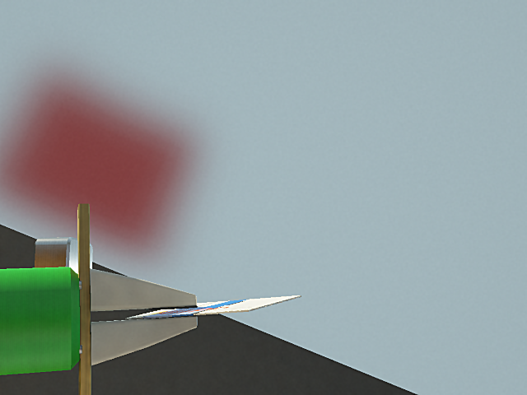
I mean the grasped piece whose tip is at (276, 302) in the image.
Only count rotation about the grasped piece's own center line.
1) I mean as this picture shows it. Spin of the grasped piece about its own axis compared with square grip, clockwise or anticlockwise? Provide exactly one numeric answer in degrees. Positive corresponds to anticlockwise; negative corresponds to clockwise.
+7
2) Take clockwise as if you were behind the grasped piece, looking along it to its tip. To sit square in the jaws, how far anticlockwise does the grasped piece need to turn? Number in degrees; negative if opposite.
+7
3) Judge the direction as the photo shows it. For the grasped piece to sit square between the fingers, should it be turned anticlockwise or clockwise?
clockwise
